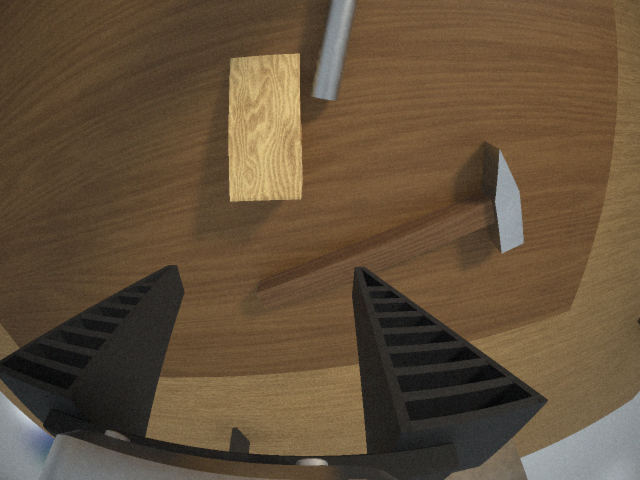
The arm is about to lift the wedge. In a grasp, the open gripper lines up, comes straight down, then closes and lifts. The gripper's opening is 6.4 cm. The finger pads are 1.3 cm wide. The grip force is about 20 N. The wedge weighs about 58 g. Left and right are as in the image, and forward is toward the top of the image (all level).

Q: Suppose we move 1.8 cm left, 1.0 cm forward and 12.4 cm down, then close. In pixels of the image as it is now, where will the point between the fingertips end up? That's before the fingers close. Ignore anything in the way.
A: (261, 158)

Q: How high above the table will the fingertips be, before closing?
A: 1.8 cm

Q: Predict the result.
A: It's held firmly, and lifts cleanly.
